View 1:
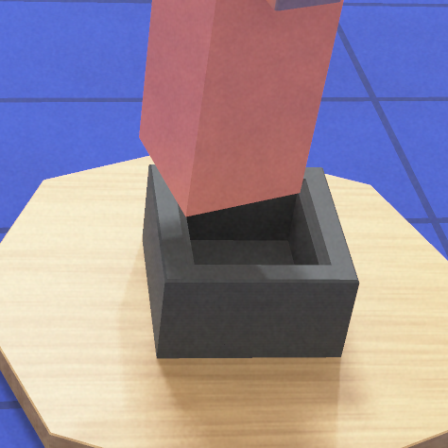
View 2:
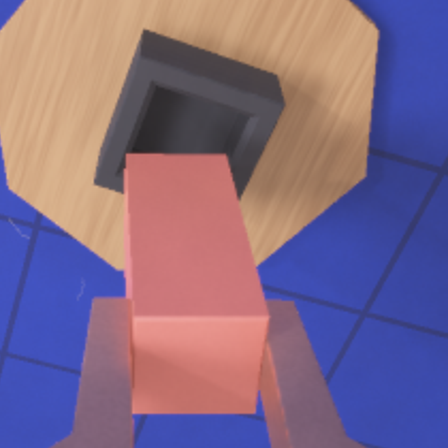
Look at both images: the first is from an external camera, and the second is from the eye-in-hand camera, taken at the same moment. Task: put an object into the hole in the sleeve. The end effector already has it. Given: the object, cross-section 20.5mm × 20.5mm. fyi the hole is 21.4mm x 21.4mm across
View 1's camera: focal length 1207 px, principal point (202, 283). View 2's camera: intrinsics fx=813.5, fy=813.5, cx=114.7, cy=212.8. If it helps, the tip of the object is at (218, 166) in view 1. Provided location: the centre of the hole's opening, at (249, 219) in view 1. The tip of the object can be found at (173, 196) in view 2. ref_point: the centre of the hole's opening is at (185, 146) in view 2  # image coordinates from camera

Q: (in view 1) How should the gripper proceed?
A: Tilt the object's back end 5° farther from the camera, pivoting on its tip. Roll it 17° clockwise, as seen from its back end. Shift the object 6.6 mm right and 1.2 mm farther from the camera. Then push it straight in.
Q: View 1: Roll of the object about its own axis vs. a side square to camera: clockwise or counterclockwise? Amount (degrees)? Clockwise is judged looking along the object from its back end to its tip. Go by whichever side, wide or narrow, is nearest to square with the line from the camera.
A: 30° counterclockwise
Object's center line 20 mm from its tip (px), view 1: (233, 68)
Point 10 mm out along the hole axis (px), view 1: (257, 172)
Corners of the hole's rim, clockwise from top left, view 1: (182, 181), (299, 183), (321, 259), (195, 258)
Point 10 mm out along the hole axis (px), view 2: (185, 168)
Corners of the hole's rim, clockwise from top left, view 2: (156, 88), (250, 120), (213, 201), (124, 172)
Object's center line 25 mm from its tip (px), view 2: (182, 266)
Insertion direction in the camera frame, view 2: [0.07, -0.51, 0.86]
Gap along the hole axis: 10.9 mm
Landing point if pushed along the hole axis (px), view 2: (173, 171)
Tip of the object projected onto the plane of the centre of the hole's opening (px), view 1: (211, 217)
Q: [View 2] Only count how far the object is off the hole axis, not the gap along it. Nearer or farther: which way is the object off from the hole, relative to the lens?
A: Farther
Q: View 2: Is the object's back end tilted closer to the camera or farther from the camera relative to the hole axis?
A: Farther
